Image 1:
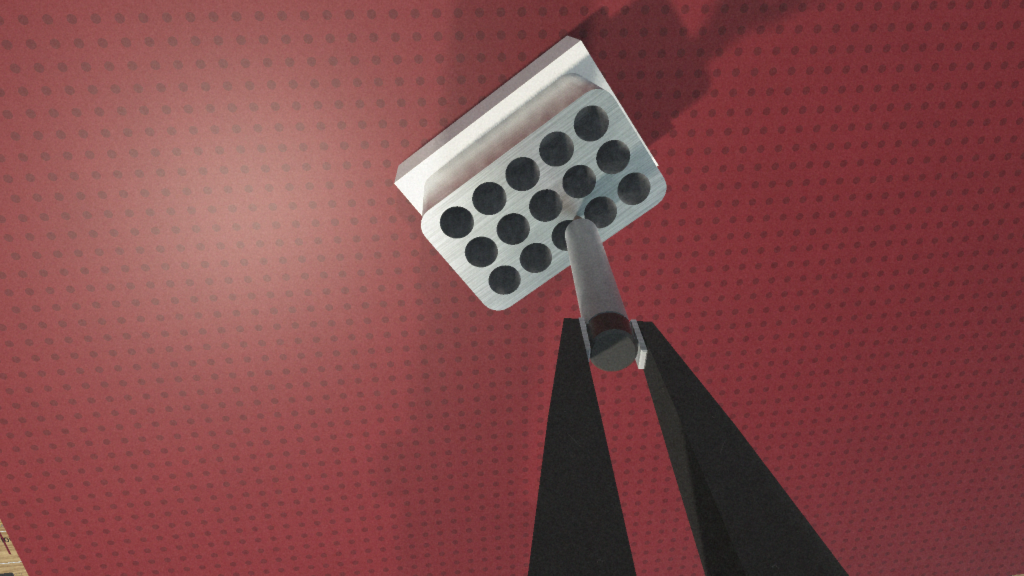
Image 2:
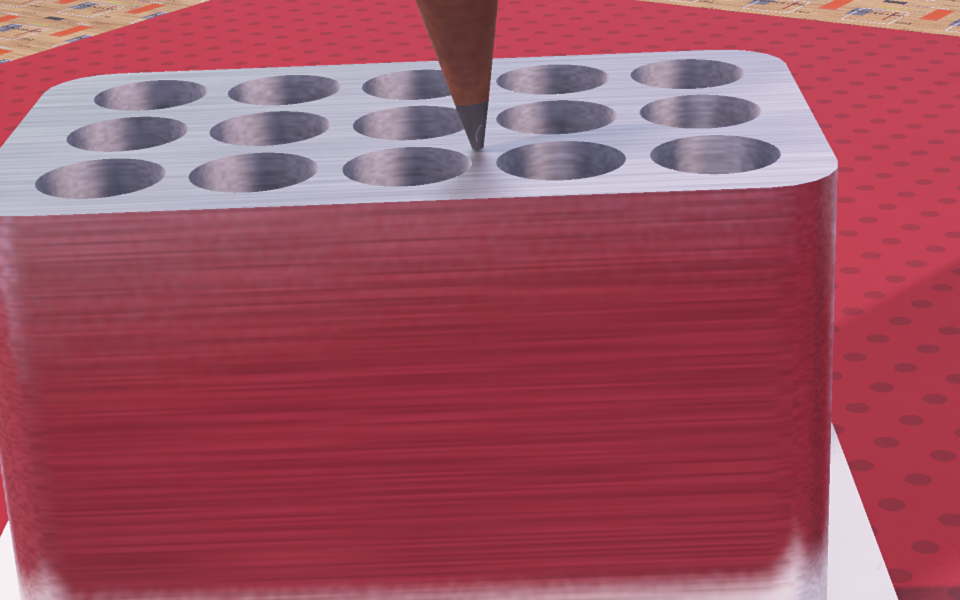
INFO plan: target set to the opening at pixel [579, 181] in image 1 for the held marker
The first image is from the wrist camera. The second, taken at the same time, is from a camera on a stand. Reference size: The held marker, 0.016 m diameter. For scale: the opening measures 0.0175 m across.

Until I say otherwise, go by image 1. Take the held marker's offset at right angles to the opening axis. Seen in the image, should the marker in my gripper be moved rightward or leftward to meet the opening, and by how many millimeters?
Rightward, 0.6 mm

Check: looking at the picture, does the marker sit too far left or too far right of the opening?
Too far left

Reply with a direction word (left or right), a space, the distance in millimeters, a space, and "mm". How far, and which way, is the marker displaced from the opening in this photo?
left 0.6 mm

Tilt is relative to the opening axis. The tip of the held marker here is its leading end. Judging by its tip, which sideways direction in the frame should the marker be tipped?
Left

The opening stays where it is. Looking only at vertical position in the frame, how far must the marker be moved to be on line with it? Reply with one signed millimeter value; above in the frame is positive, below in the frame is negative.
+18.4 mm
